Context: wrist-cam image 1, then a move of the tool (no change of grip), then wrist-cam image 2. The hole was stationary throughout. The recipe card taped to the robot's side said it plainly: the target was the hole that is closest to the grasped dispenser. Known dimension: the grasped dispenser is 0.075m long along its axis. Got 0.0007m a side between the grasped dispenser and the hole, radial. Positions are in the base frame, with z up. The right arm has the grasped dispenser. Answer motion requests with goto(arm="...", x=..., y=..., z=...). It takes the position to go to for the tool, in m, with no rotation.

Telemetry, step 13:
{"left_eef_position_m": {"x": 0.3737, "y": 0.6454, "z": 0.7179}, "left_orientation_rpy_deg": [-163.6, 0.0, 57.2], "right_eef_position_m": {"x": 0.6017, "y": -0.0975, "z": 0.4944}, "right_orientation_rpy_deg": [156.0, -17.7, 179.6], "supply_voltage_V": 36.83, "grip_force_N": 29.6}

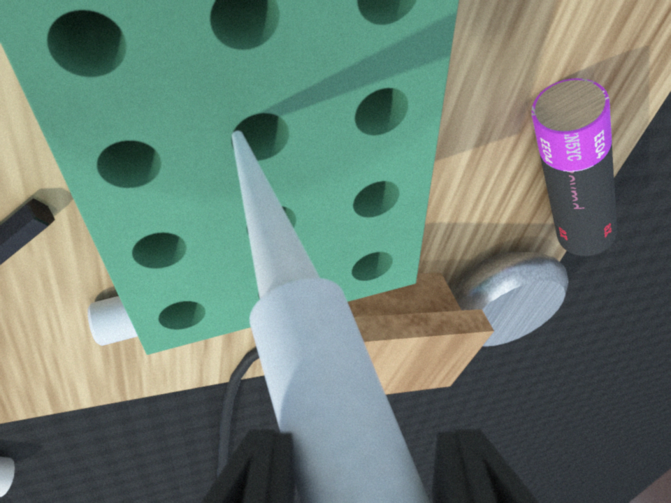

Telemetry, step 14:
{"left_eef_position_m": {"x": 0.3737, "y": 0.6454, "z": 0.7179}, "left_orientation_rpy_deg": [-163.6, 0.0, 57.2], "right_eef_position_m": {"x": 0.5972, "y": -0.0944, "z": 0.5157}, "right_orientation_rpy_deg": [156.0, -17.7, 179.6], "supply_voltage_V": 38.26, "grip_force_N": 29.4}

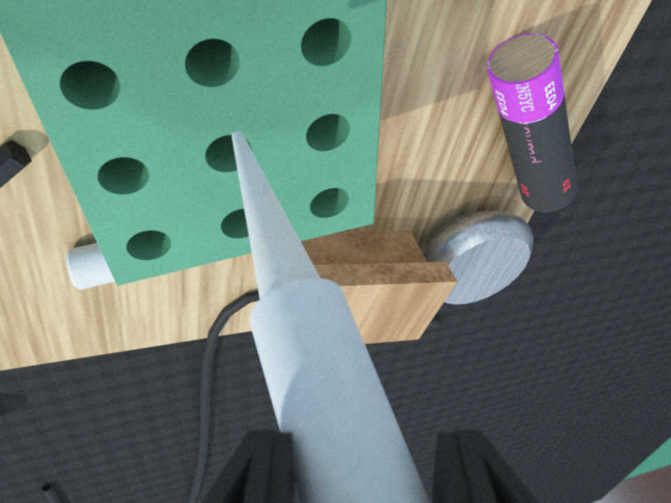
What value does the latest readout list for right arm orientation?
[156.0, -17.7, 179.6]
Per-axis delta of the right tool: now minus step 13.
{"x": -0.0045, "y": 0.0031, "z": 0.0213}
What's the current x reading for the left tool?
0.3737 m
